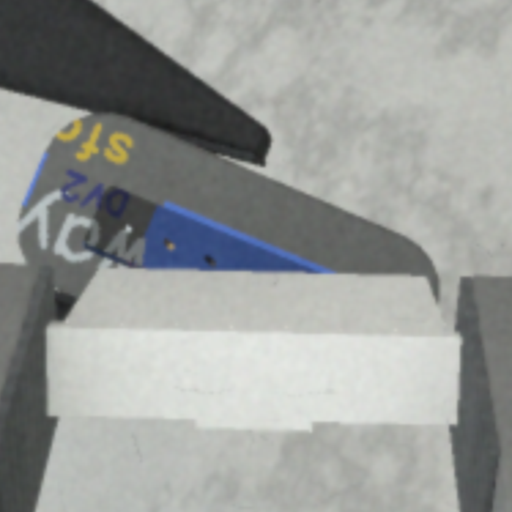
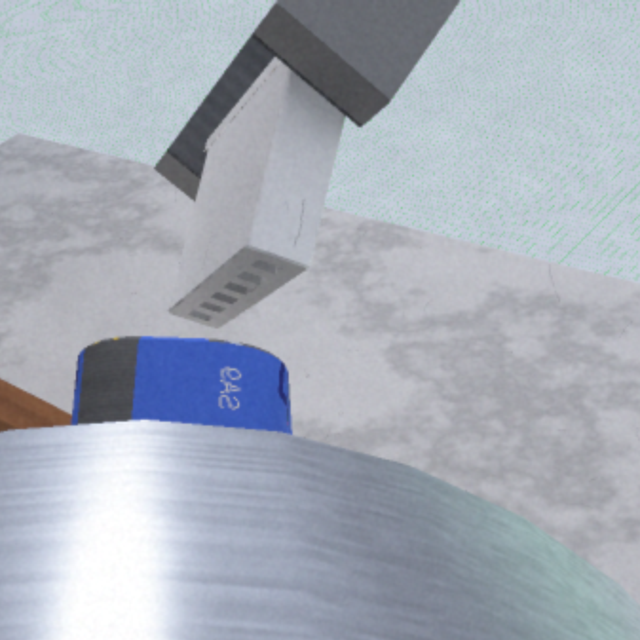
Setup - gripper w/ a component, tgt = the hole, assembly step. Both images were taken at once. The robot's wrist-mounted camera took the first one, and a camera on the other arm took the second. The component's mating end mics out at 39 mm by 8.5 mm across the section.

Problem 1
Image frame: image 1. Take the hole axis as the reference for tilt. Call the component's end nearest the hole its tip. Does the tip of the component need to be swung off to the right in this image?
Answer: No.
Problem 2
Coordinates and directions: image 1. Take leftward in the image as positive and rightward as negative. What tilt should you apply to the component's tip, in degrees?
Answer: 9°
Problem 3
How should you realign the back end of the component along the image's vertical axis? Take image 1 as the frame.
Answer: Tilt it up
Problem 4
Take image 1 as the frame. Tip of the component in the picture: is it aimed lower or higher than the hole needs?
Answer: higher
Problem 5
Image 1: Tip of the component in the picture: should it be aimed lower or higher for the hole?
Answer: lower
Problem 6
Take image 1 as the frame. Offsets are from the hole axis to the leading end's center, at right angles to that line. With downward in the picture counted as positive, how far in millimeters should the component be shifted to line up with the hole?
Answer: -2.1 mm
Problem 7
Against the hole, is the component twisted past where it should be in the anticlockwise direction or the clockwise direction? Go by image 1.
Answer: anticlockwise
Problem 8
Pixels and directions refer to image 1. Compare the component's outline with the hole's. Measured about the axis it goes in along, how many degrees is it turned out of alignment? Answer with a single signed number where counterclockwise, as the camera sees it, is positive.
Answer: +22 degrees
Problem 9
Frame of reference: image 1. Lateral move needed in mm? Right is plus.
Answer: -1.2 mm
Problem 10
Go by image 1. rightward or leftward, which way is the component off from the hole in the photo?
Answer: rightward
